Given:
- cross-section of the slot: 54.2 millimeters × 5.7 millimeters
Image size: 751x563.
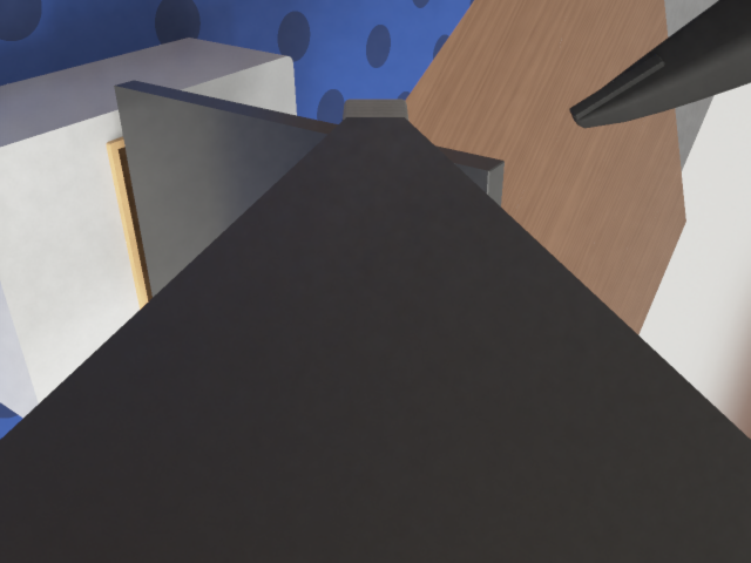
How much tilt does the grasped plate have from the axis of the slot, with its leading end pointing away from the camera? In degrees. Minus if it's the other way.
0
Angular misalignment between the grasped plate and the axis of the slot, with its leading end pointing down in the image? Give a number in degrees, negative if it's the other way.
1
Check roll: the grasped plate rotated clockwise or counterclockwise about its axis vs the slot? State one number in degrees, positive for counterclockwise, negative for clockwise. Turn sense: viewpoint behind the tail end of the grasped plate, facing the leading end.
-1
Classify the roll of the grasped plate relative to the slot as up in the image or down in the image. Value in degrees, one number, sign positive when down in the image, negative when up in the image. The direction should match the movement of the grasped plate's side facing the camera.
-1
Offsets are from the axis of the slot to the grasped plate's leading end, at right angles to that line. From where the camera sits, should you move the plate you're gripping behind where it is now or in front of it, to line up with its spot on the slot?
Behind
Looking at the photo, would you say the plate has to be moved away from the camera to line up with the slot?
Yes
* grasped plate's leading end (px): (143, 196)
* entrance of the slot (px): (147, 249)
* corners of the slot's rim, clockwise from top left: (117, 149), (138, 141), (173, 333), (156, 343)
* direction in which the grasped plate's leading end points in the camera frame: [-0.82, -0.28, 0.51]
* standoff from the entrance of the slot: 3 mm
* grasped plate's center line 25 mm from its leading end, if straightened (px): (217, 223)
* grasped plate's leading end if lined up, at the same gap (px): (155, 252)
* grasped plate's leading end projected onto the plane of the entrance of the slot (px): (136, 194)
